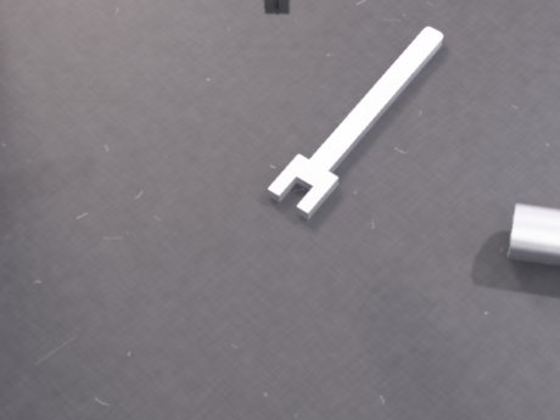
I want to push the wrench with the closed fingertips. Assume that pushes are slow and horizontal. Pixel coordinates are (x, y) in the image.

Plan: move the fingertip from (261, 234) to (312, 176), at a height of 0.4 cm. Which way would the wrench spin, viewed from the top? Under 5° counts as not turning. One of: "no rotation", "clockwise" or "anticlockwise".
no rotation
